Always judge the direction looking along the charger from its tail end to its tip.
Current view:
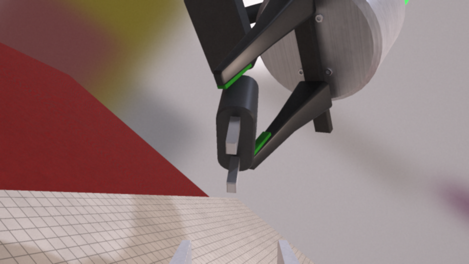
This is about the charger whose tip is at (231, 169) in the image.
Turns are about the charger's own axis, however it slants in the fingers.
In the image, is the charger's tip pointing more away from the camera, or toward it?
Toward
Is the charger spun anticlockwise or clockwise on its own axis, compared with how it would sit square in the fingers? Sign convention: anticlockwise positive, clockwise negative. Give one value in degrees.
17.3
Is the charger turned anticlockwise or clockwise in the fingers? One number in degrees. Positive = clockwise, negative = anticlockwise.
-17.3
